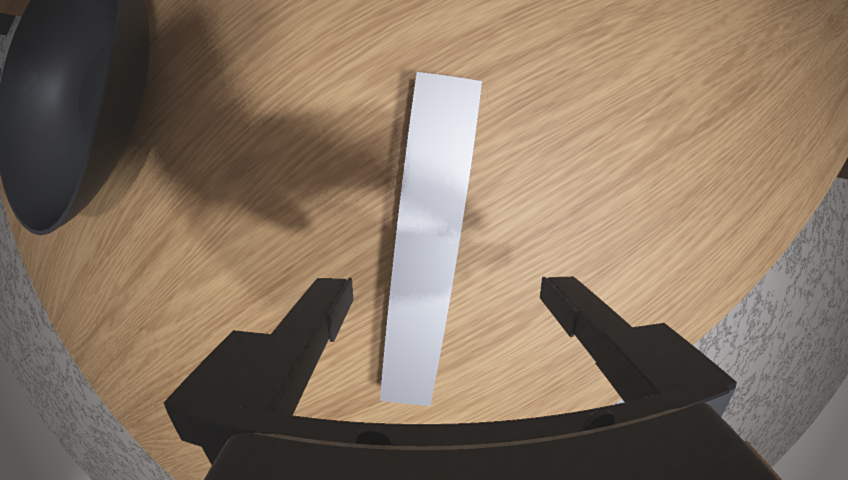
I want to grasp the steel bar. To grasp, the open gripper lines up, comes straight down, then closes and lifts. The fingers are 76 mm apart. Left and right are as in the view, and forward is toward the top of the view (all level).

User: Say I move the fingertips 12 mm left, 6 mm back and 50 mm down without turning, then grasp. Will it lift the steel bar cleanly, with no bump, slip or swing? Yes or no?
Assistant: Yes
